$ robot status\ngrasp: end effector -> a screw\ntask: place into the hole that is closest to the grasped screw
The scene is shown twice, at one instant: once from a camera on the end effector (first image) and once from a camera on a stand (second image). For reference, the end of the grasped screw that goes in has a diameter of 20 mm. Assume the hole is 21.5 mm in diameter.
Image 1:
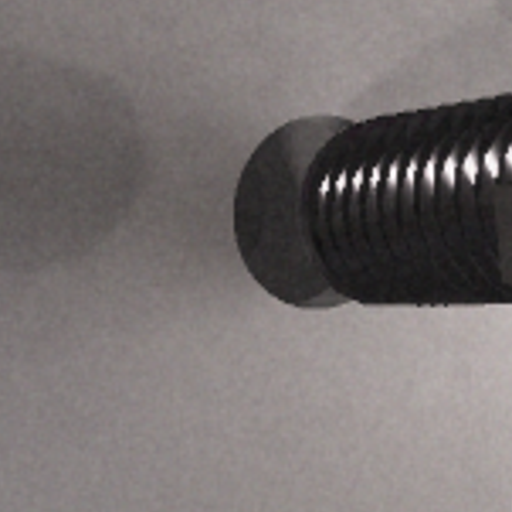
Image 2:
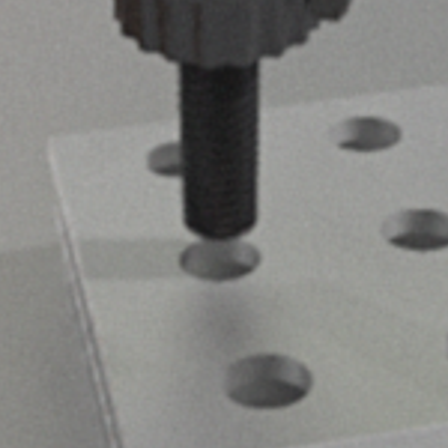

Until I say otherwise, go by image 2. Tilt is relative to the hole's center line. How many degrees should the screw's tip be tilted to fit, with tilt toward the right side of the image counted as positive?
2°
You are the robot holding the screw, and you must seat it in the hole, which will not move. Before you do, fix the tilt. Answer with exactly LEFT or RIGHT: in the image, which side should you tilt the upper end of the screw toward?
LEFT
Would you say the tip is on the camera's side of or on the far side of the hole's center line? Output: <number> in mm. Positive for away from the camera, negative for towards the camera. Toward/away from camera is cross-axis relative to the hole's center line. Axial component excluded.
-1
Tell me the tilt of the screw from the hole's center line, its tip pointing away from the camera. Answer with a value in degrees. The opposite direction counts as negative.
+5
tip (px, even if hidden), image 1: (380, 210)
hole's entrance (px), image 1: (323, 211)
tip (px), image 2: (220, 220)
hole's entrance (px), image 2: (219, 258)
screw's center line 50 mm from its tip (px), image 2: (218, 47)
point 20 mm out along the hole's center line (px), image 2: (216, 191)
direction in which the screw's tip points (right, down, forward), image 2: [0.01, 0.75, 0.66]
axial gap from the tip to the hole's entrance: 12 mm
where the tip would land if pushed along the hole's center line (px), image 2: (222, 260)
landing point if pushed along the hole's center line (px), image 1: (316, 209)
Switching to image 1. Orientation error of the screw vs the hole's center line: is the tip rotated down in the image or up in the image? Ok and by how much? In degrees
down, 3 degrees
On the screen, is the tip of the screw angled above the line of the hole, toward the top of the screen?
No
